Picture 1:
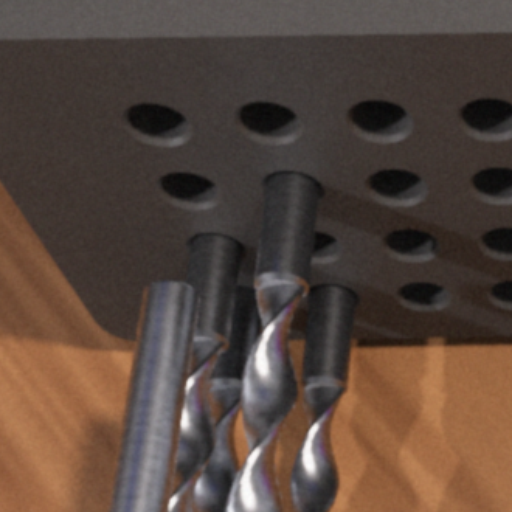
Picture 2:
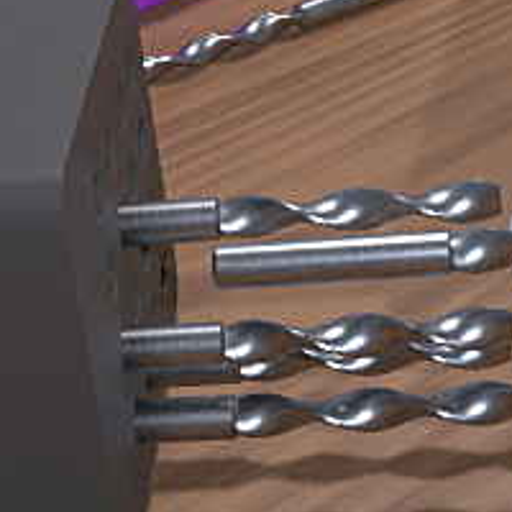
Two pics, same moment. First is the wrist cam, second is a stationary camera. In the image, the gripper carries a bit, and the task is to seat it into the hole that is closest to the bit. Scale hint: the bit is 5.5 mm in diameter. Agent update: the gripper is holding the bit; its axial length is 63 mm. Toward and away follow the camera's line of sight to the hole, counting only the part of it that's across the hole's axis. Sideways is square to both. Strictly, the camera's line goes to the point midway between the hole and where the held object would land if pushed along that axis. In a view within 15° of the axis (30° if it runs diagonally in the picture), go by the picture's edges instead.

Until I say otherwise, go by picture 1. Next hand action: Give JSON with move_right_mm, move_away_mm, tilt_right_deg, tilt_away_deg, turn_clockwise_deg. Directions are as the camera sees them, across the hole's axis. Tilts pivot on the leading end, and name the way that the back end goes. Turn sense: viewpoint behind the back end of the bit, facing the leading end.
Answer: {"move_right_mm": 0.0, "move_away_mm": 0.0, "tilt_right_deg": 0, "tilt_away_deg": 0, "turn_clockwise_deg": 0}
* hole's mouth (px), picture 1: (188, 191)
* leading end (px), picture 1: (172, 291)
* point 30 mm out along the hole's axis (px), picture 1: (148, 446)
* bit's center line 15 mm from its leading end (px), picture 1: (152, 422)
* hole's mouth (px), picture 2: (112, 274)
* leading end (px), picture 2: (214, 267)
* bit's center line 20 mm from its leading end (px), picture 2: (381, 256)
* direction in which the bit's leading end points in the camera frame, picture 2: [-0.99, 0.09, 0.13]
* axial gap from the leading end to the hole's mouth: 1.25 cm
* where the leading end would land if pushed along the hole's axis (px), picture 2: (112, 274)
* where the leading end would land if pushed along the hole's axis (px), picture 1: (188, 191)
